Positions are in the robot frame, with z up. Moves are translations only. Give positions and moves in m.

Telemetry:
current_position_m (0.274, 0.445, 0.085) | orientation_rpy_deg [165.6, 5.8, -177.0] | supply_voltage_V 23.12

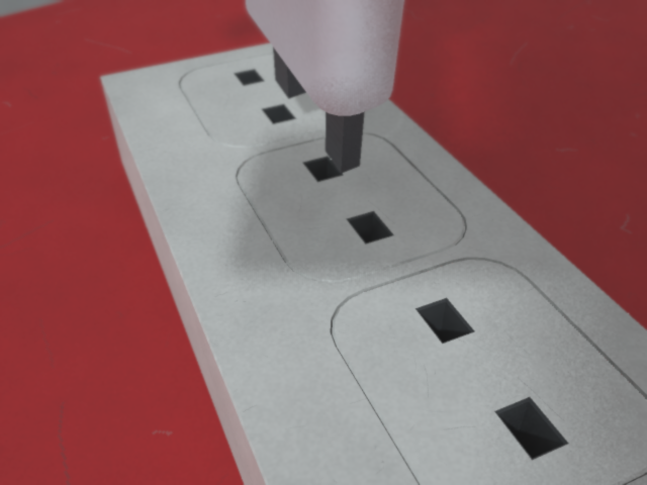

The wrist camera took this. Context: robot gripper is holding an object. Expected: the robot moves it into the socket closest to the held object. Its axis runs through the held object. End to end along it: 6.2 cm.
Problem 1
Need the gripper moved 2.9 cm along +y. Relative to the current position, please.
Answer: (0.000, 0.029, 0.000)
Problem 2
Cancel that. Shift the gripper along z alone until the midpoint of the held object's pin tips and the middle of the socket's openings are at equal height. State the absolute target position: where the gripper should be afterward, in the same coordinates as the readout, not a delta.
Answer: (0.274, 0.445, 0.072)
